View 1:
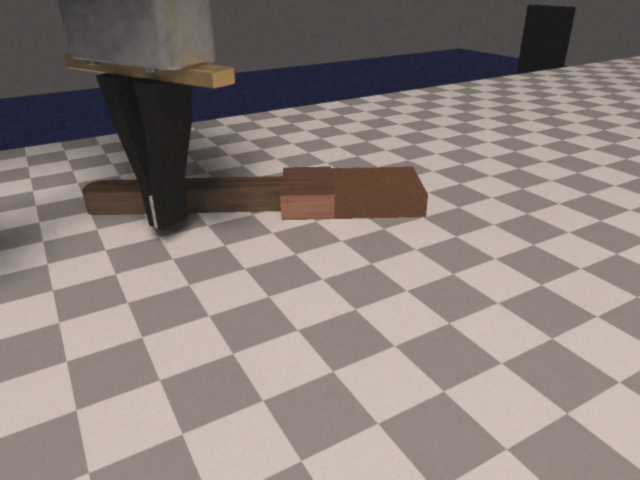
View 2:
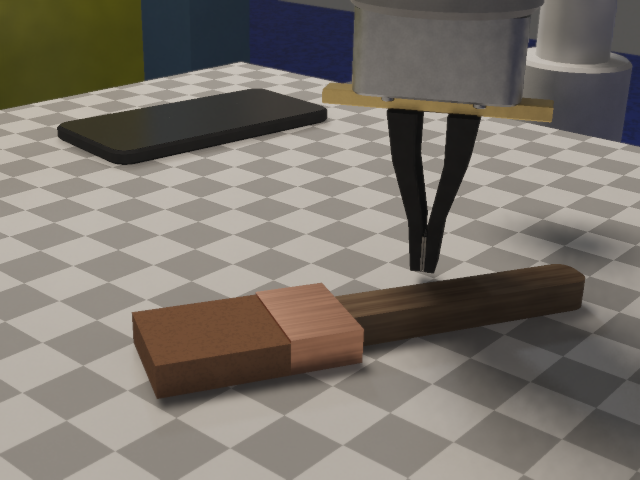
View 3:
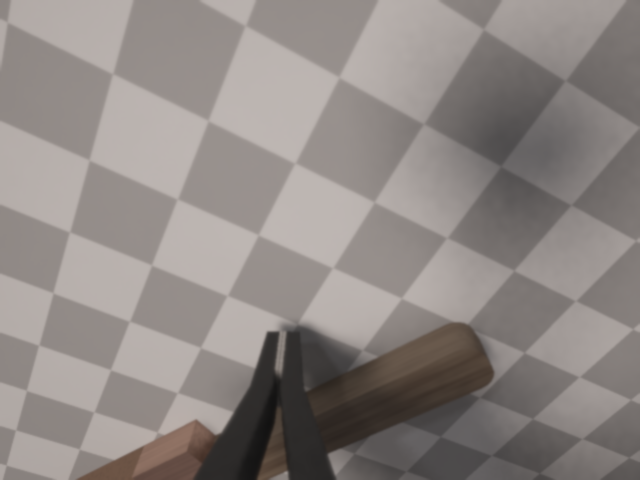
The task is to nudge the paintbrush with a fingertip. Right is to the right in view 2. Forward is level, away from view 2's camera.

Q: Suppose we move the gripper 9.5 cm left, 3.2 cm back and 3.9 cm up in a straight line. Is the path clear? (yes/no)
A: yes
